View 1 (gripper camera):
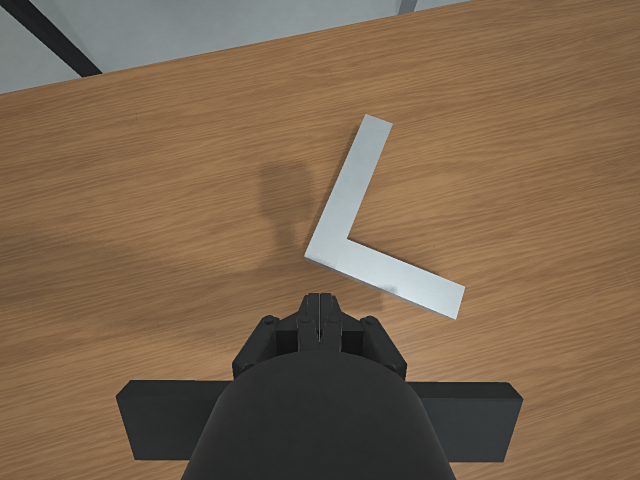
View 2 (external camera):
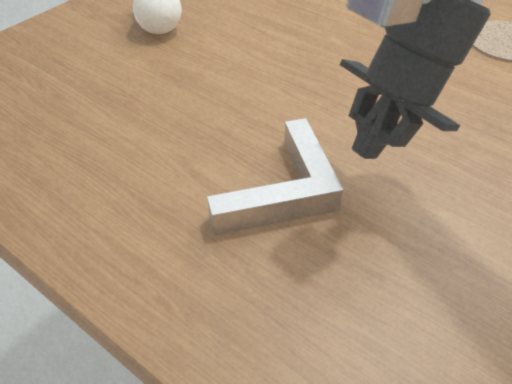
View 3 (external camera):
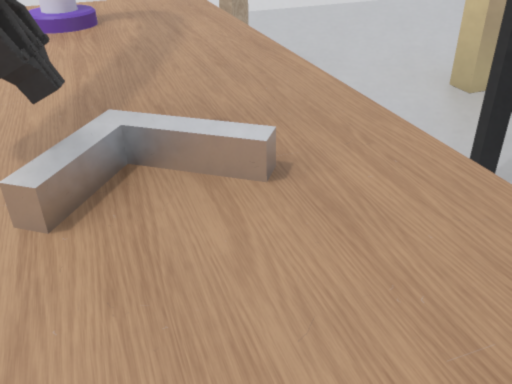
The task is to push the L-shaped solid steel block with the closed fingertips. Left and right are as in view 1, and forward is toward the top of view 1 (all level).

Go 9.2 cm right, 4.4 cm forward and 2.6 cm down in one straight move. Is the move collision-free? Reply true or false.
false
